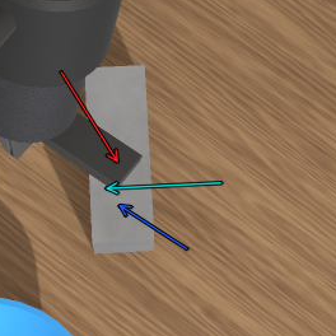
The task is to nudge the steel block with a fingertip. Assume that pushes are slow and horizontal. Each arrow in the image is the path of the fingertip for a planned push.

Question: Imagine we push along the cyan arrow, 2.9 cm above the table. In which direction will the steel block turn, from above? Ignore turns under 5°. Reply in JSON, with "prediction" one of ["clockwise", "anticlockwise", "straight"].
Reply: {"prediction": "clockwise"}
